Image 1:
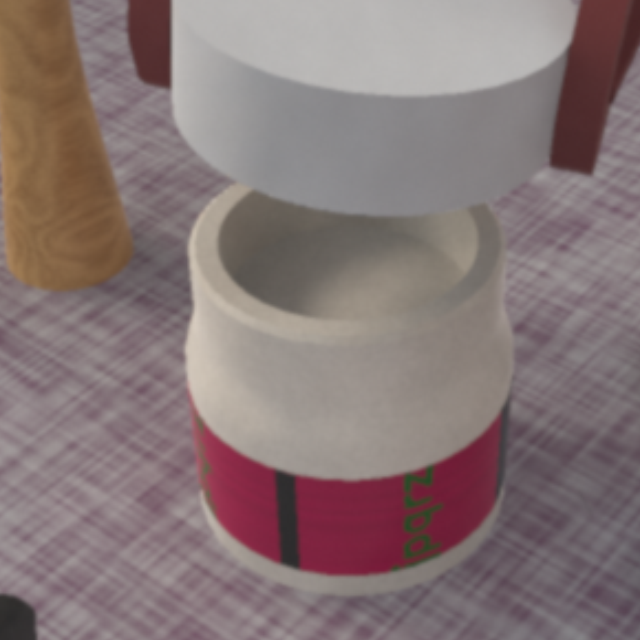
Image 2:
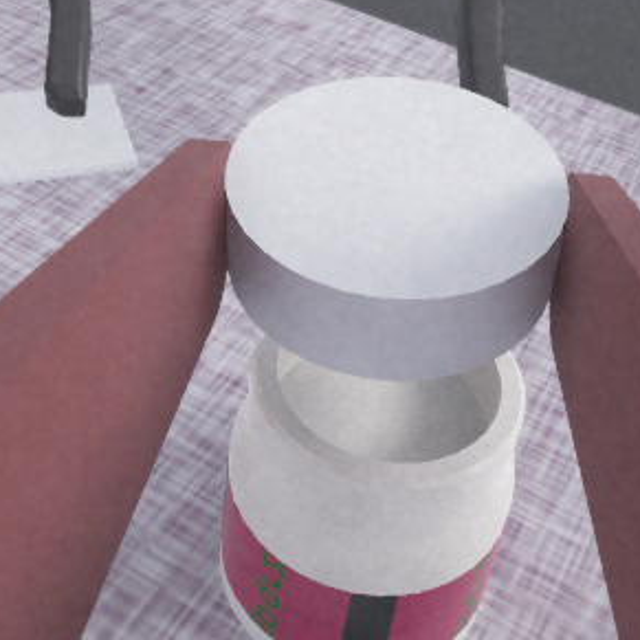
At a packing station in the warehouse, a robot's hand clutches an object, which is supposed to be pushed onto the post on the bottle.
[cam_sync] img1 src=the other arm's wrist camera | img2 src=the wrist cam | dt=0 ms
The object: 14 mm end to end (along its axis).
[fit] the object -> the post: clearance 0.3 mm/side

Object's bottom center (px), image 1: [365, 111]
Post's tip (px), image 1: [347, 237]
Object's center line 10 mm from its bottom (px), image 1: [372, 30]
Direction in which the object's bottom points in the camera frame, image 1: [-0.08, 0.77, 0.63]
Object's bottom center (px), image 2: [390, 255]
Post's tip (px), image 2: [389, 371]
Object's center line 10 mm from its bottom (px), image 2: [395, 199]
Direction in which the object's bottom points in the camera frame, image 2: [-0.04, 0.80, 0.60]
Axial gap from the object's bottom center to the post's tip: 19.5 mm
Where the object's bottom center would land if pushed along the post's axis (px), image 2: [370, 359]
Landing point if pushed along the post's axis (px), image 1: [366, 249]
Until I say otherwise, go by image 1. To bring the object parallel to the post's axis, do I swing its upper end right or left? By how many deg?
Left, 5°
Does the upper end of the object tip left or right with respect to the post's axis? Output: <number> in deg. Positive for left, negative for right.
-5
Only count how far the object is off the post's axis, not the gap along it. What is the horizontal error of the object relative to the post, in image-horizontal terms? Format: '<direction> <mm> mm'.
right 2.3 mm
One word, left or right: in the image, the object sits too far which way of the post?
right
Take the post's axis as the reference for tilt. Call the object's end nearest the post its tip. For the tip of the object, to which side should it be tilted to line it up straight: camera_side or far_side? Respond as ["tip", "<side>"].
["tip", "far_side"]
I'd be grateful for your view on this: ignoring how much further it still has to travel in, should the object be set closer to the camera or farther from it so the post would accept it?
farther
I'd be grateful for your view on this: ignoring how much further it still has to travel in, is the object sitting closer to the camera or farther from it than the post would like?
closer
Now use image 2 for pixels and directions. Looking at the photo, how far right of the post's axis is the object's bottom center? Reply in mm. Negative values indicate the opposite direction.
-3.0
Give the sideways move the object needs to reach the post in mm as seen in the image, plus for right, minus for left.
+3.0 mm
